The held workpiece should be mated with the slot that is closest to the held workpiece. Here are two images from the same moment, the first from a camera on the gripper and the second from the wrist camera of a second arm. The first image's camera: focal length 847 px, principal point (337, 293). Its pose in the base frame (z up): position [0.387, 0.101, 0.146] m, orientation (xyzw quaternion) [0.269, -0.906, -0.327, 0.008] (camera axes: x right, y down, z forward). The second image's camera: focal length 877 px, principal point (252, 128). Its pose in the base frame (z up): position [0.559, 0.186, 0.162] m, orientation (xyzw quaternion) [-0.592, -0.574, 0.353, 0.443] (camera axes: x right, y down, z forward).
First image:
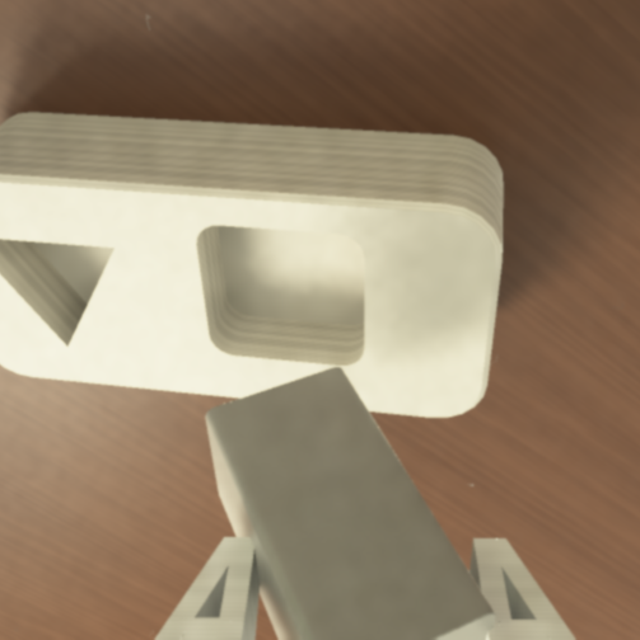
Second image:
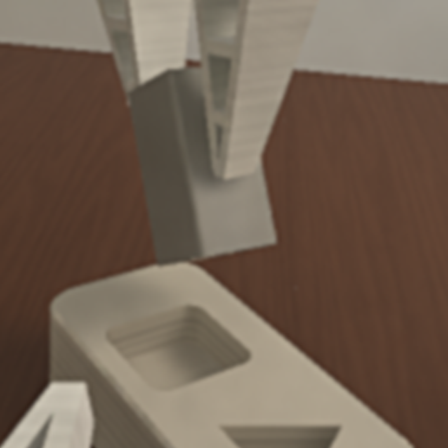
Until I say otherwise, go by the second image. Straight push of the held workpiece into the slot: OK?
Not yet. Tilt the held workpiece's tail end 15 degrees to the right and 30 degrees nearer to the camera, pivoting on its tip. Shift the held workpiece 8.2 mm to the left and 10.0 mm nearer to the camera. Then push it straight in.
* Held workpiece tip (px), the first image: (279, 433)
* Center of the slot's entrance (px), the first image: (282, 298)
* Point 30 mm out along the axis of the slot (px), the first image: (241, 415)
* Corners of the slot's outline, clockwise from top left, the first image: (193, 223), (364, 235), (364, 368), (211, 353)
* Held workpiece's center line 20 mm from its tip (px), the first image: (326, 525)
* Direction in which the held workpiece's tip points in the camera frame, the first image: [-0.41, -0.60, 0.69]
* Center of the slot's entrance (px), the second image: (178, 344)
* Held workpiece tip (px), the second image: (216, 255)
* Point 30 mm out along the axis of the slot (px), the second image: (185, 242)
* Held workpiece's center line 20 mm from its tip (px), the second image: (203, 180)
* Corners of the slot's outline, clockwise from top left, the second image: (99, 331), (195, 301), (258, 358), (157, 396)
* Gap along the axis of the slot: 21.4 mm
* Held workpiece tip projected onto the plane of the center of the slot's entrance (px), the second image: (210, 325)
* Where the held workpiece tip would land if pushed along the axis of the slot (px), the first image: (303, 352)

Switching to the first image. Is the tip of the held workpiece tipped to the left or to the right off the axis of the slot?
Left
